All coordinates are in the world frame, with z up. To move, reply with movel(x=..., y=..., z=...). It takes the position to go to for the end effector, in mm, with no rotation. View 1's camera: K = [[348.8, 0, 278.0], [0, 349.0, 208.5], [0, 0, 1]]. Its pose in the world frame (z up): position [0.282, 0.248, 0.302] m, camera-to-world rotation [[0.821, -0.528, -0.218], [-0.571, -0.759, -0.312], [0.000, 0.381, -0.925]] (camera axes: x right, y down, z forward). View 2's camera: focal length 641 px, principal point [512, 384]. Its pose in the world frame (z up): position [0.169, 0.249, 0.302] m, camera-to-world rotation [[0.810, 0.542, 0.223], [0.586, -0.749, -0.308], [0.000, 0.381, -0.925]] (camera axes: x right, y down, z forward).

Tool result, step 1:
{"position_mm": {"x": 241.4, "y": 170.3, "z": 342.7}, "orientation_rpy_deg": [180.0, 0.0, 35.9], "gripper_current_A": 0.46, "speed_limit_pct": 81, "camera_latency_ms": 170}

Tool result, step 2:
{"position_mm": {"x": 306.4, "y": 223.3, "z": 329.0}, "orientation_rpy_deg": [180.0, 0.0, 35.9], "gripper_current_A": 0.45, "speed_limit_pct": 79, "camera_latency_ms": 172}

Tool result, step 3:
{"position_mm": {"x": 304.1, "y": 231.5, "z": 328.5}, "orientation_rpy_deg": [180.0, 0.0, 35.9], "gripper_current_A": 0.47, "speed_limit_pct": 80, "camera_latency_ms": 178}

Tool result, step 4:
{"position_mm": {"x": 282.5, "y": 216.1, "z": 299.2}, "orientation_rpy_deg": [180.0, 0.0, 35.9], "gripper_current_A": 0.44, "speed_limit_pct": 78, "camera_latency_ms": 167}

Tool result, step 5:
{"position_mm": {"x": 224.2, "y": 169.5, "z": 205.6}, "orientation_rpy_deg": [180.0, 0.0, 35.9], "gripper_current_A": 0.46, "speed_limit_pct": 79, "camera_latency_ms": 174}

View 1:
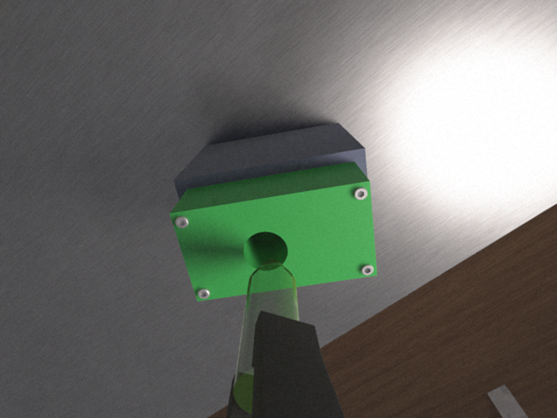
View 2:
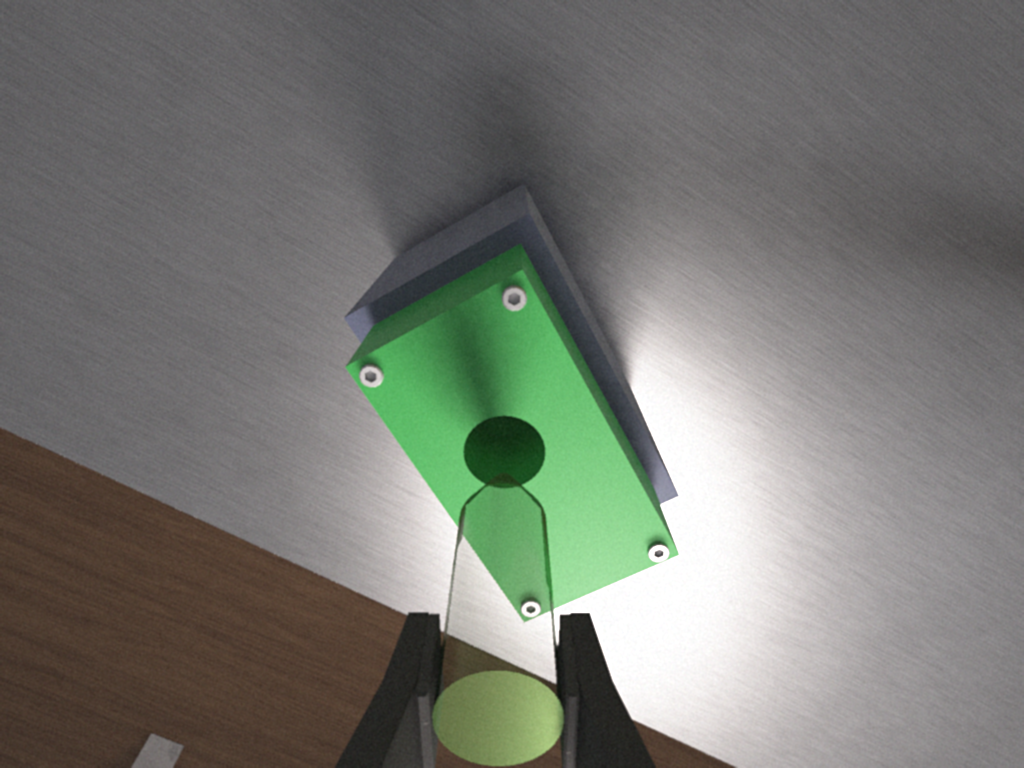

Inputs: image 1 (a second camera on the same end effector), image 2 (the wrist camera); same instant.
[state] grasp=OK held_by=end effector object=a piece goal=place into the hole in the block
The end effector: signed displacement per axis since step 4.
{"x": -58.3, "y": -46.6, "z": -93.6}
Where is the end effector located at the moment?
{"x": 224.2, "y": 169.5, "z": 205.6}
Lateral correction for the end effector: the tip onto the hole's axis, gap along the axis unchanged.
movel(x=221.8, y=173.1, z=205.6)
